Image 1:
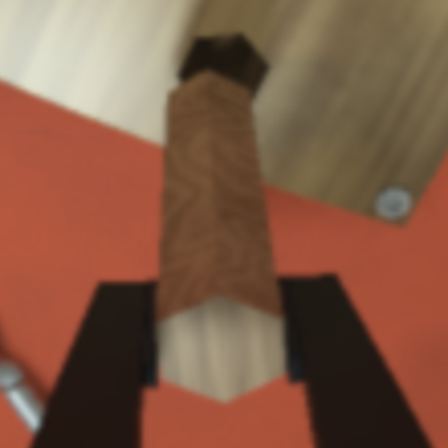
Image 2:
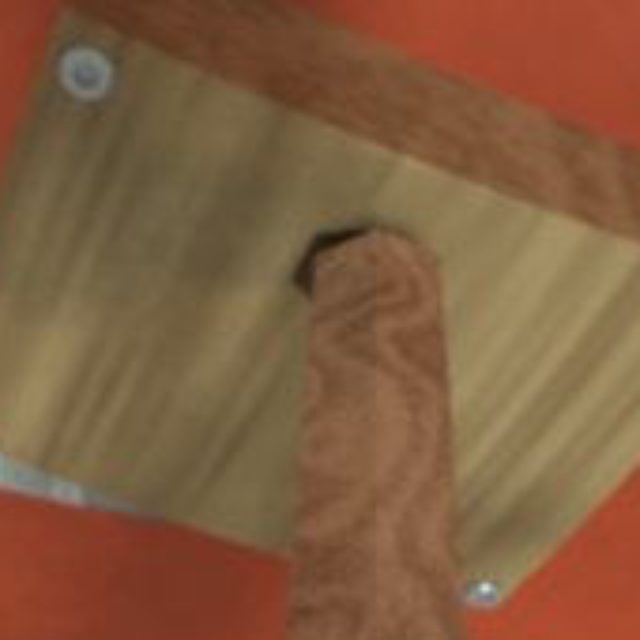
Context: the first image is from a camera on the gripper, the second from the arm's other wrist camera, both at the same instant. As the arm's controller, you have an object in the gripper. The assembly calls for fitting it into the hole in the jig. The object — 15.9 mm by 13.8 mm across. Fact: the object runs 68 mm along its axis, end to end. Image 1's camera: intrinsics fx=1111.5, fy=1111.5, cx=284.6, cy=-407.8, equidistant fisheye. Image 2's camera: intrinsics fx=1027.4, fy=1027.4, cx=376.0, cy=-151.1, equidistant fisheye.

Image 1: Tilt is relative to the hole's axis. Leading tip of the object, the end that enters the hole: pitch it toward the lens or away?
Toward the lens
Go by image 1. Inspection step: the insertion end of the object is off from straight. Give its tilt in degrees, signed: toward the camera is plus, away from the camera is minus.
-2.1°
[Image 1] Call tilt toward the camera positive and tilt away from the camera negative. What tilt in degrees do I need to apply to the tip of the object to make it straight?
+2.1°
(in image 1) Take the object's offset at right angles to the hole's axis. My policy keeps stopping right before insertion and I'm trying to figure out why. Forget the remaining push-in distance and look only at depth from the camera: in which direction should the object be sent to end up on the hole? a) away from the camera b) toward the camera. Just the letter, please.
b
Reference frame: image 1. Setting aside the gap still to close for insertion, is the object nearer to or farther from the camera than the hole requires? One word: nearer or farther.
farther
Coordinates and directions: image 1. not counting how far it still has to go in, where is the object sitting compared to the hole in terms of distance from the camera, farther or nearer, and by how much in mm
farther, 4 mm
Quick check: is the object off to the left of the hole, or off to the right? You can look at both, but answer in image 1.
It's off to the left.
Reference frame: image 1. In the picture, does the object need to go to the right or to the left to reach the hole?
It needs to go to the right.
